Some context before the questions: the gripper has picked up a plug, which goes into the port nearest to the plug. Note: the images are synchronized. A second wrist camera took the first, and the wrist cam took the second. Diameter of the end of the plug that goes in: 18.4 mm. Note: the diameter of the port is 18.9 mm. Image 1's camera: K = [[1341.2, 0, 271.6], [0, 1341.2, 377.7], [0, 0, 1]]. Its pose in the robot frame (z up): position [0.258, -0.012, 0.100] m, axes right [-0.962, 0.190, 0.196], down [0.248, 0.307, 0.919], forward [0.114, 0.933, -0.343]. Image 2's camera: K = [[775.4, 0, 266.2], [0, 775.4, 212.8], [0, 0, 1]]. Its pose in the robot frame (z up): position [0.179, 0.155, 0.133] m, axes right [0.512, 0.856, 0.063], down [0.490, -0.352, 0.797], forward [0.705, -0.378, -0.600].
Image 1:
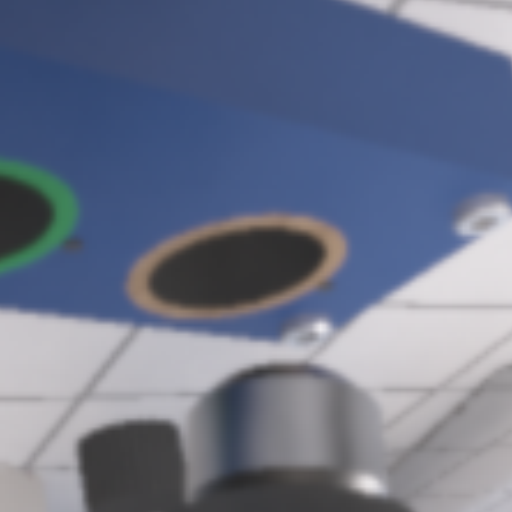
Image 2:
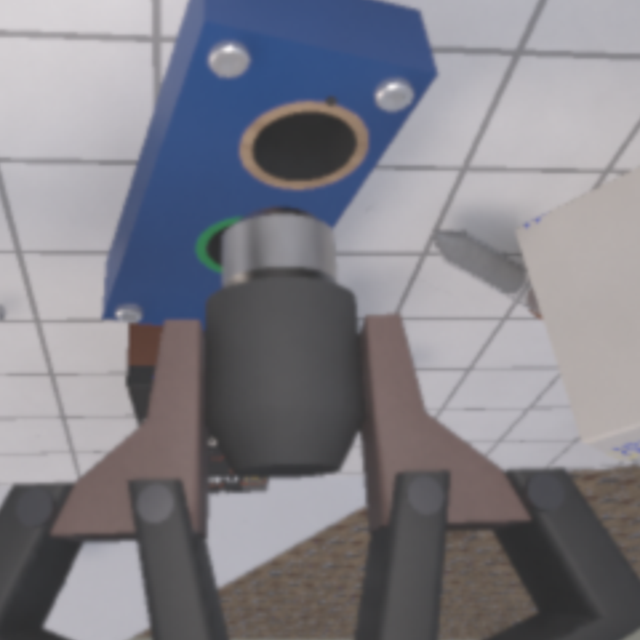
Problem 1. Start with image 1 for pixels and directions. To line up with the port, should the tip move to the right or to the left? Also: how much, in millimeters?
left, 1.9 mm
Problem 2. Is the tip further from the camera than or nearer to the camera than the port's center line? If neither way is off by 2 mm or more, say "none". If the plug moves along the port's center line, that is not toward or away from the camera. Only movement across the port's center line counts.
nearer
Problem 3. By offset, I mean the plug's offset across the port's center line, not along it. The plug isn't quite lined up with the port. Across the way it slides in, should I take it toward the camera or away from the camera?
away
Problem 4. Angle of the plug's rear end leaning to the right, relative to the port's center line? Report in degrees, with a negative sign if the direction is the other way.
-9
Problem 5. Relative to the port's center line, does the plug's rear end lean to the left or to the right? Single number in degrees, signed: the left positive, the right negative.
9
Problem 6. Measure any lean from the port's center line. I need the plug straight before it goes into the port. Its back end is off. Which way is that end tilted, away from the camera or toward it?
Toward the camera.
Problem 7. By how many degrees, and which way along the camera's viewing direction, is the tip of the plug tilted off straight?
6° away from the camera
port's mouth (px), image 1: [237, 270]
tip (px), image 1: [283, 392]
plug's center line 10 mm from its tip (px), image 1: [286, 490]
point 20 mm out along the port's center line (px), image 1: [275, 452]
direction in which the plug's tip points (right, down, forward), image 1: [-0.03, -0.90, 0.44]
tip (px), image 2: [277, 224]
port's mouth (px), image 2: [304, 148]
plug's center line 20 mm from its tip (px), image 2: [282, 341]
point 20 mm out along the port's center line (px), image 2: [315, 240]
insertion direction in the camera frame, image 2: [-0.06, -0.80, 0.60]
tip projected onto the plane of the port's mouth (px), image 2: [271, 151]
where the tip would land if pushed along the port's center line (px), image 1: [251, 243]
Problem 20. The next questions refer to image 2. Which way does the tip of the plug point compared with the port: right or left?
Right
